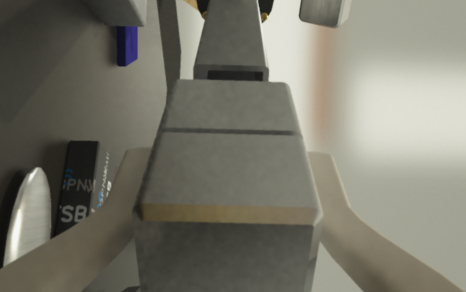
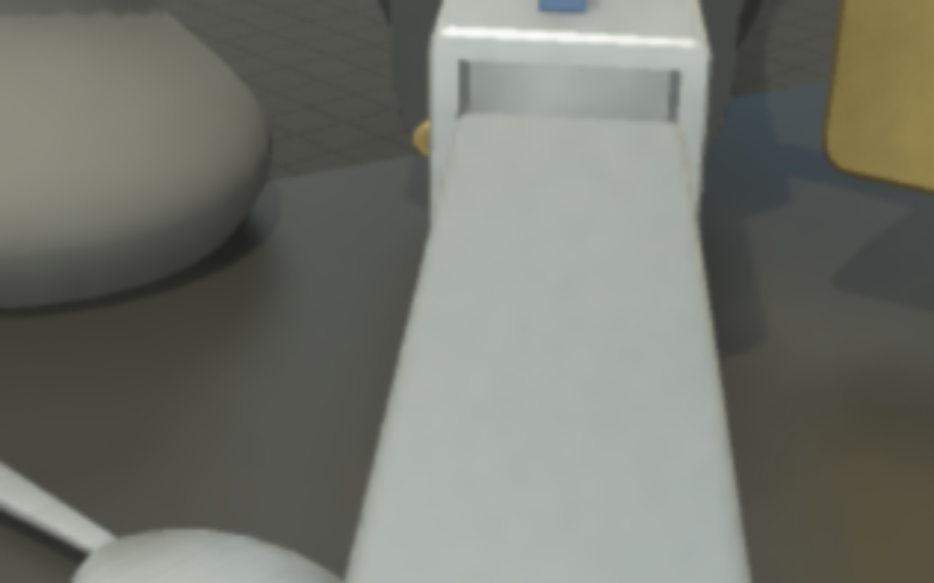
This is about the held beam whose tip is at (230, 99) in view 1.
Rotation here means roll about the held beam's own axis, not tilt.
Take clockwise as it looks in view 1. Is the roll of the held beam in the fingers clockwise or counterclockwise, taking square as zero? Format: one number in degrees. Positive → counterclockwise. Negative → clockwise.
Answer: 0
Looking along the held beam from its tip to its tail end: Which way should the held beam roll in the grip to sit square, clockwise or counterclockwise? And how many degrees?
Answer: 0°
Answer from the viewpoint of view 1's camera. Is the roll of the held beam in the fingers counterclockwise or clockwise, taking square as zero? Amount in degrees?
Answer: 0°
